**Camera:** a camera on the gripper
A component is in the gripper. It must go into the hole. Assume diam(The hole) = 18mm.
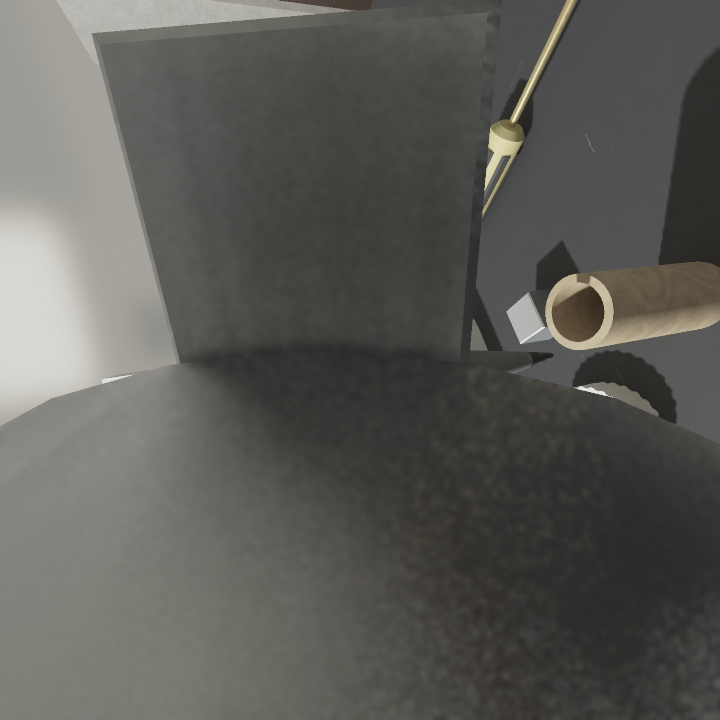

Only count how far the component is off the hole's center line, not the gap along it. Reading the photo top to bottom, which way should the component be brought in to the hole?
Toward the top
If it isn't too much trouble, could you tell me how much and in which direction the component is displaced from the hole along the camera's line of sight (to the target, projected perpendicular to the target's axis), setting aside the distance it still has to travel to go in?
2 mm away from the camera
